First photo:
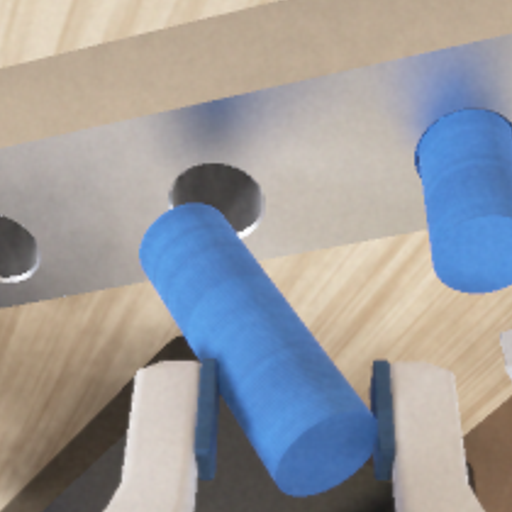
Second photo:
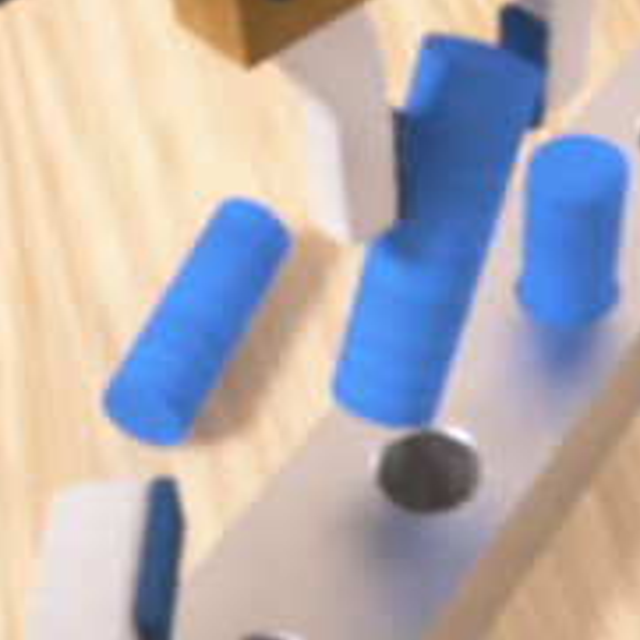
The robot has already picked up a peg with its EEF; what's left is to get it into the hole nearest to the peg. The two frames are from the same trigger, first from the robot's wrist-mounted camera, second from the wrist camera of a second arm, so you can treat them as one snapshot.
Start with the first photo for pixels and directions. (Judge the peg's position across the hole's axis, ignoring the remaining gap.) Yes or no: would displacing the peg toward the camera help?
No
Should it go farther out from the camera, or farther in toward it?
Farther out from the camera, 3.3 mm.
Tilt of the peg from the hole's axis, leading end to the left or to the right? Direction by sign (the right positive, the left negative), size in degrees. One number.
-27
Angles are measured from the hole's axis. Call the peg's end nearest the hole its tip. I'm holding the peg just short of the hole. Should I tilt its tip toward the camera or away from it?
Toward the camera.
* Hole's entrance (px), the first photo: (217, 203)
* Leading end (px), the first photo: (185, 245)
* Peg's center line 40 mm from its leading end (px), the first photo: (314, 434)
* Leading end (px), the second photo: (383, 400)
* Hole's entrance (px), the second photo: (428, 468)
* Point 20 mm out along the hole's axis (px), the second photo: (424, 368)
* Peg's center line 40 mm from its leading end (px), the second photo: (473, 88)
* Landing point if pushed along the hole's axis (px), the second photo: (388, 468)
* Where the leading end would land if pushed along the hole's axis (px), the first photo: (191, 183)
